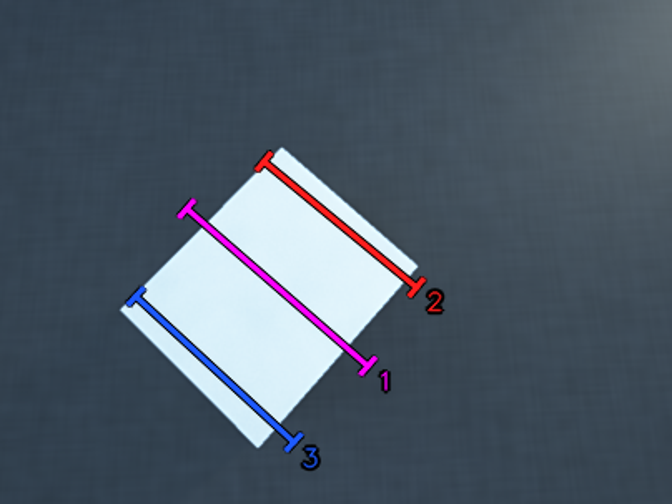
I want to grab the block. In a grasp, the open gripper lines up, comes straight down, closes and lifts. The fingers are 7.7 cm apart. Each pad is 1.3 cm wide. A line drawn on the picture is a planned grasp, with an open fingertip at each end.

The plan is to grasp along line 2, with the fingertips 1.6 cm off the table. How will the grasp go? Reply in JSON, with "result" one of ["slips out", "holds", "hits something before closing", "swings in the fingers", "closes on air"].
{"result": "holds"}
